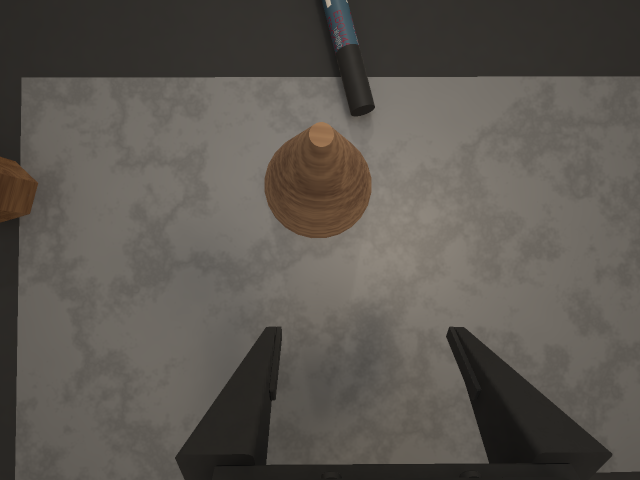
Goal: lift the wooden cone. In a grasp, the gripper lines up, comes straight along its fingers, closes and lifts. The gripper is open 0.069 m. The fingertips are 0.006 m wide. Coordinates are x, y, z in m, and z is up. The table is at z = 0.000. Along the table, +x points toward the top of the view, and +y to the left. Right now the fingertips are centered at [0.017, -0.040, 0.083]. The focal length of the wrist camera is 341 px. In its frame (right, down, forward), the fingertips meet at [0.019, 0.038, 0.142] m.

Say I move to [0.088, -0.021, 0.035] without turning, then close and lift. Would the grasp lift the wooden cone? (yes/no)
yes

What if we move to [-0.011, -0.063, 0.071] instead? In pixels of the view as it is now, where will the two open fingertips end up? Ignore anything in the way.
[334, 386] and [486, 385]

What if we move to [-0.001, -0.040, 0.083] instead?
[281, 372] and [447, 372]
